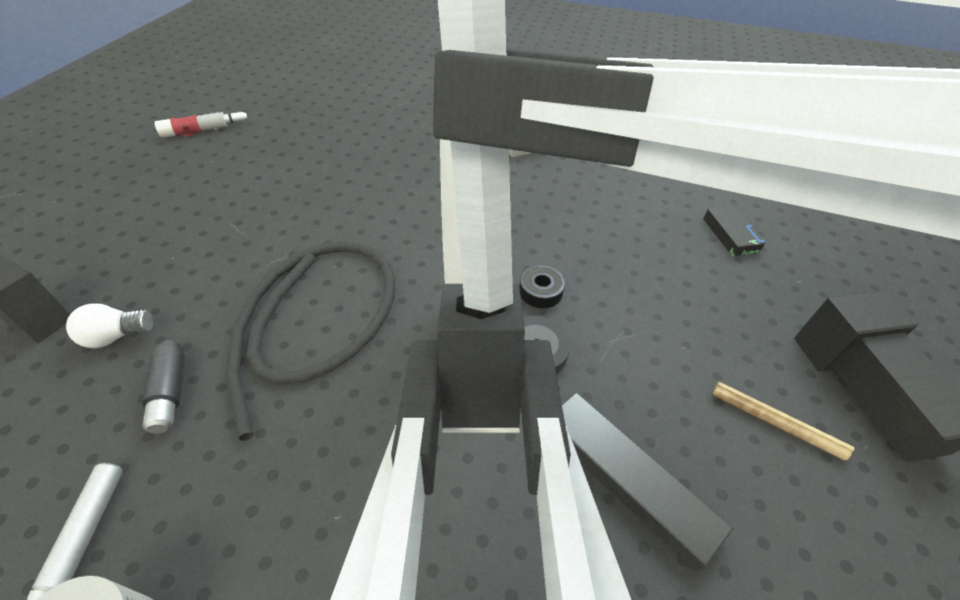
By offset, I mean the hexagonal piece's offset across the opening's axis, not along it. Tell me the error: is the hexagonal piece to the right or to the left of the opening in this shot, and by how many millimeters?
To the right, 2.1 millimeters
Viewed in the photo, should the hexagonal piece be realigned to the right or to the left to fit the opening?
Left
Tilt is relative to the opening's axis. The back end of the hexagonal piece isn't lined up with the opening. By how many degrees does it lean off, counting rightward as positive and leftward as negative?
-3.3°
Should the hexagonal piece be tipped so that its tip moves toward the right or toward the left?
Its tip should move toward the left.
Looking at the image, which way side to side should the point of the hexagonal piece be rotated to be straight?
Left
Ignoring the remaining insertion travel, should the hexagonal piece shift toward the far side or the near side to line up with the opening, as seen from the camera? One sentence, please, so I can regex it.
It should shift toward the near side.
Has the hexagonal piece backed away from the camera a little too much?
Yes
